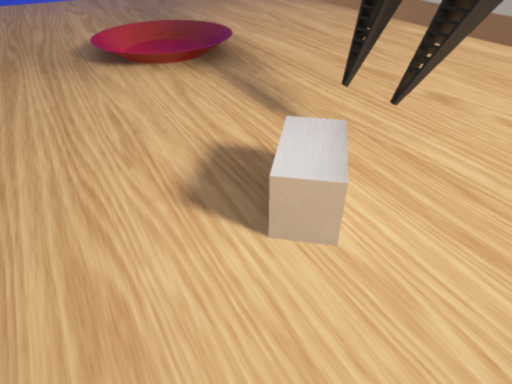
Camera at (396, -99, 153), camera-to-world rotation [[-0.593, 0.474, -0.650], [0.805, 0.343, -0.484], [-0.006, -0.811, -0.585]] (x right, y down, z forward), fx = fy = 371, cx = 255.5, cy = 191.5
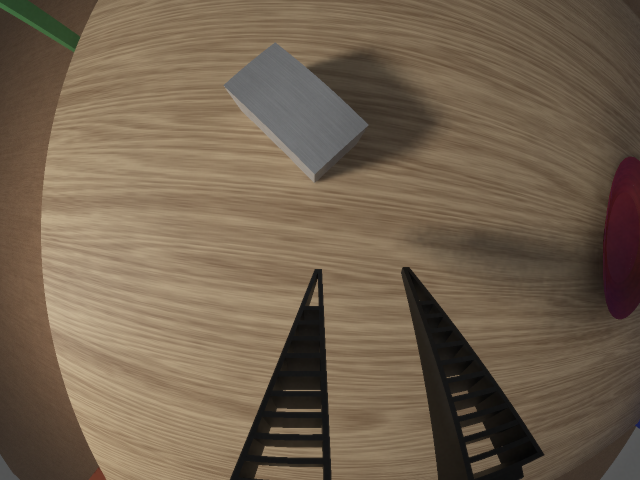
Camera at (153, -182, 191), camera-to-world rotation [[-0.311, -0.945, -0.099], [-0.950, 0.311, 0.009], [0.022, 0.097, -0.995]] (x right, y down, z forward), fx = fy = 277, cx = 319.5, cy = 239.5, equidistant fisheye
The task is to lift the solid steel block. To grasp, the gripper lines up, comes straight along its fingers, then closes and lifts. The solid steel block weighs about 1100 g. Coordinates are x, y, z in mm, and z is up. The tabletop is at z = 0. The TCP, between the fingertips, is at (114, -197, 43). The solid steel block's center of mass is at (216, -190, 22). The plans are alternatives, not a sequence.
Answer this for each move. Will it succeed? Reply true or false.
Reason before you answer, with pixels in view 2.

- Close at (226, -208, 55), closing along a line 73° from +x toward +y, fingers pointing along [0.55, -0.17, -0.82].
Open fingertips: (277, 70) and (361, 70)
Their height above the table: 55 mm
Way in: clear.
Between the pads: nothing. They close 11 mm short of it.
Answer: false

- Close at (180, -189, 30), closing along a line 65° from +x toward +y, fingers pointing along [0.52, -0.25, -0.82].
Open fingertips: (273, 160) and (350, 170)
Their height above the table: 30 mm
Way in: clear.
The fingers overlap it by 16 mm from their tips.
They meet a corner or a slope.
That's too steep for friction to hold.
Answer: false
